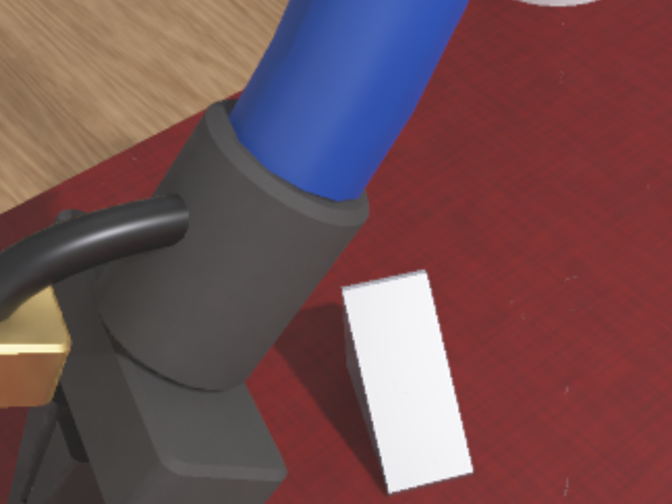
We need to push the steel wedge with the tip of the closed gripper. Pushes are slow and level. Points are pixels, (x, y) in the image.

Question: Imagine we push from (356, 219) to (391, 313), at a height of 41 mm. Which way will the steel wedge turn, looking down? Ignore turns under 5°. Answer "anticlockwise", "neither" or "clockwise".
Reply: neither
